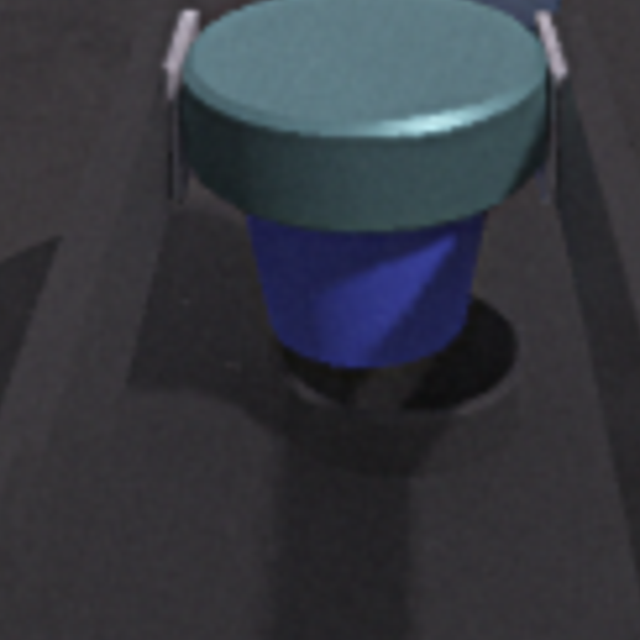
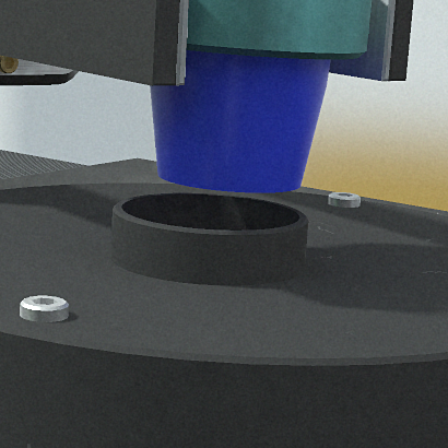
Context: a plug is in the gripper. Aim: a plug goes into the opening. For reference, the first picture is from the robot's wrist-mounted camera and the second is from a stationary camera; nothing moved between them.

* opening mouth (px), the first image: (399, 342)
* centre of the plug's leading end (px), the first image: (367, 311)
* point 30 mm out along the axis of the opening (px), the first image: (405, 109)
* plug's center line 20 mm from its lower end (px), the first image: (365, 156)
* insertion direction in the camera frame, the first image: [0.00, 0.92, 0.40]
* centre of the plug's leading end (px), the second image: (229, 179)
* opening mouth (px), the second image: (210, 211)
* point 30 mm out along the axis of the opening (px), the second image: (222, 15)
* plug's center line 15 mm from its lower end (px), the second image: (237, 84)
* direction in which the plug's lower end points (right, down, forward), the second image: [-0.07, 0.97, 0.23]
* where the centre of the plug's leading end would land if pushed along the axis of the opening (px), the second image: (227, 208)
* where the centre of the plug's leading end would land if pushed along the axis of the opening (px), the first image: (366, 344)

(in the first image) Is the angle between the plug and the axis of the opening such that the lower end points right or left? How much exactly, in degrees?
right, 1 degree

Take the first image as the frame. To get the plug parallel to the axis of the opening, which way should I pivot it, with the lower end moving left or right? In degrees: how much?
left, 1 degree

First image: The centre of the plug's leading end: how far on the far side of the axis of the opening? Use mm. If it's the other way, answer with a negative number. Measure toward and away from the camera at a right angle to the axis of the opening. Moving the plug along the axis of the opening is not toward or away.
-1

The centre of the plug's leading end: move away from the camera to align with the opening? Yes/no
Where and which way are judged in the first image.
yes
